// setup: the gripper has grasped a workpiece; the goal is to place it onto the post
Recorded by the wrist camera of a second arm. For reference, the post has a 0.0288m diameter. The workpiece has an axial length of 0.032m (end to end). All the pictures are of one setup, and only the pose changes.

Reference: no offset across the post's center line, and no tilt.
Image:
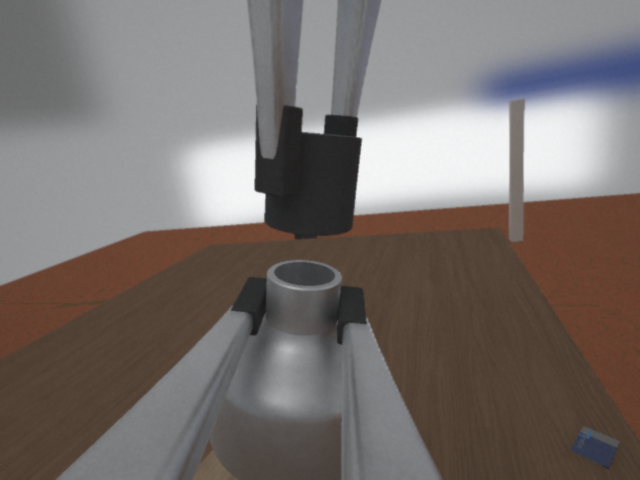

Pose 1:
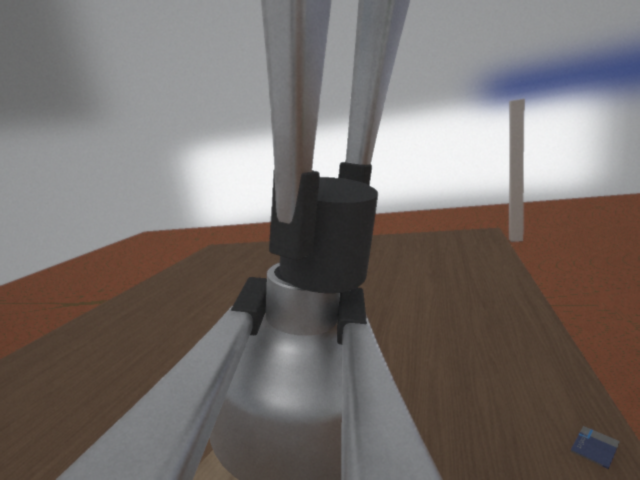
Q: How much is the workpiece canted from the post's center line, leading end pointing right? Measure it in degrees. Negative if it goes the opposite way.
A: 0
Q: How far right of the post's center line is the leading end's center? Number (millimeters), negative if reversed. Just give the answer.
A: +6.8
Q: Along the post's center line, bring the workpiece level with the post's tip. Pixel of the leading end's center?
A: (322, 278)

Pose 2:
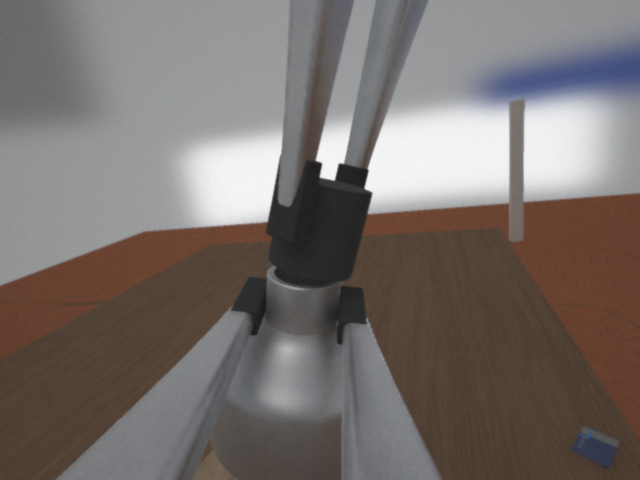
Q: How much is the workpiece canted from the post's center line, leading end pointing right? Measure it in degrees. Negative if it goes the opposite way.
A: -8
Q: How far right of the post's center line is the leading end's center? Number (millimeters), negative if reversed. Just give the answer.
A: +1.9
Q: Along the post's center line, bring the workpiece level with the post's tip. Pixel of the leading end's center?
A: (309, 274)

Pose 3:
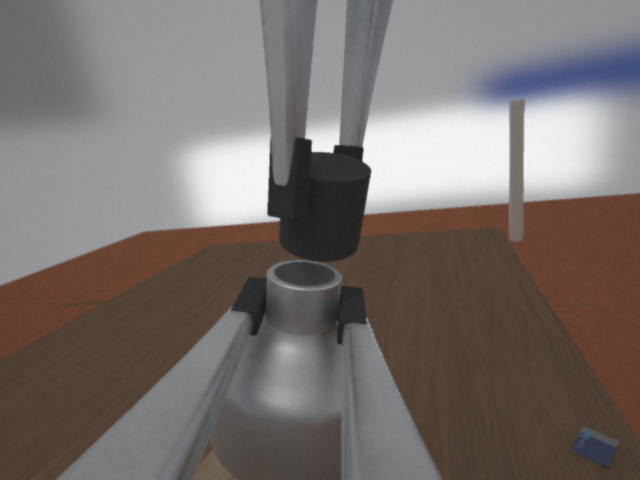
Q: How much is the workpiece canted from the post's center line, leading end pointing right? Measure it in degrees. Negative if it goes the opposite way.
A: -1
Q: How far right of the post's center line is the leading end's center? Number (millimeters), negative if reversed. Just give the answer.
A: +4.5
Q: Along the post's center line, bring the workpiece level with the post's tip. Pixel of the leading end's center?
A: (317, 263)

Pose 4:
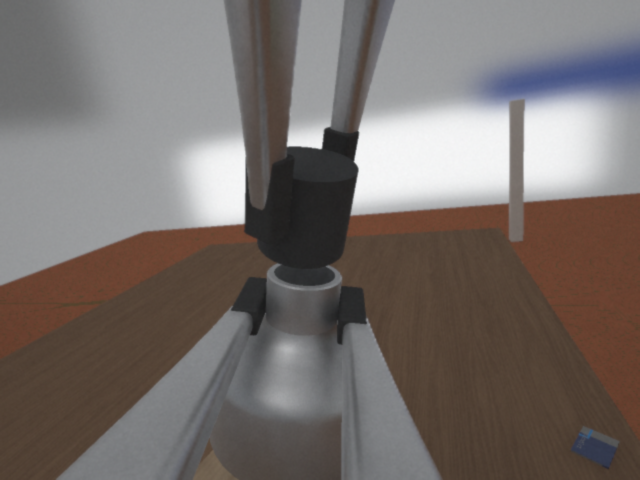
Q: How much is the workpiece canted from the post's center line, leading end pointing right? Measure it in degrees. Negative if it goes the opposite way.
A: -2
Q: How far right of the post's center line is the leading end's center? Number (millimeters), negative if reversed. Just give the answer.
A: -2.3
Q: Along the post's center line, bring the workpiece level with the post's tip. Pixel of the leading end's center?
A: (299, 272)

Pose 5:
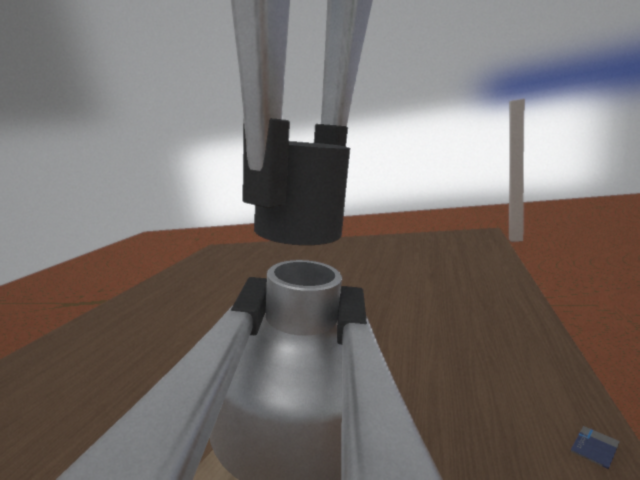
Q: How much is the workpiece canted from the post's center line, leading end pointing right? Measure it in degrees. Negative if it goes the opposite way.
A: 0
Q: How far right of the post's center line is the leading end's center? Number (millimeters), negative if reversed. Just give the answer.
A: -3.6
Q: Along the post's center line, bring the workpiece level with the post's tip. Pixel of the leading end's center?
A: (295, 272)

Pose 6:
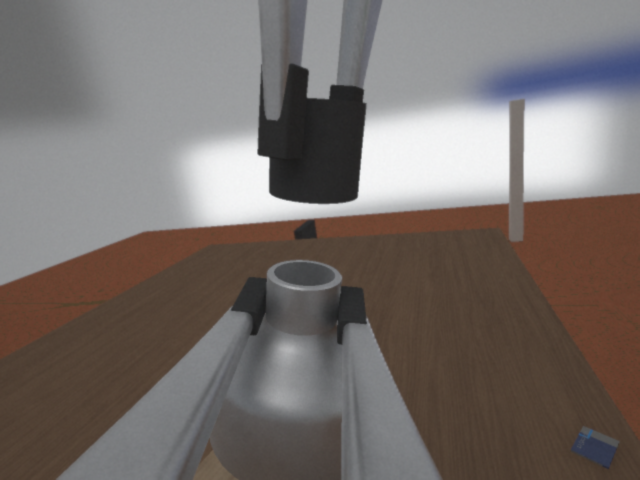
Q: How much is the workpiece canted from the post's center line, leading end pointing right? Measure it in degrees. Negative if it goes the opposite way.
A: +2
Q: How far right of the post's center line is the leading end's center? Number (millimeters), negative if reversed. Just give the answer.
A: +1.0
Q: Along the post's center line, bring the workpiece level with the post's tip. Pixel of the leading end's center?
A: (307, 271)

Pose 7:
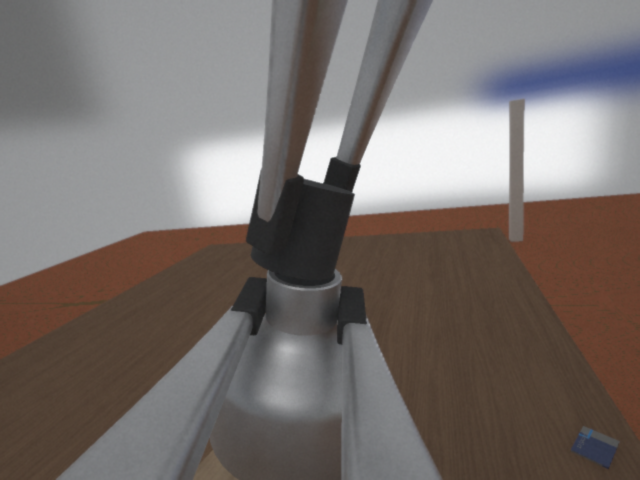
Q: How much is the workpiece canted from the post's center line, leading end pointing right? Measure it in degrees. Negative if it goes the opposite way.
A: -10
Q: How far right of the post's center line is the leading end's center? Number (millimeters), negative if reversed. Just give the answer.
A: -4.9
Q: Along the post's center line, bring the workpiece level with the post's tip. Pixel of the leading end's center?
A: (292, 271)
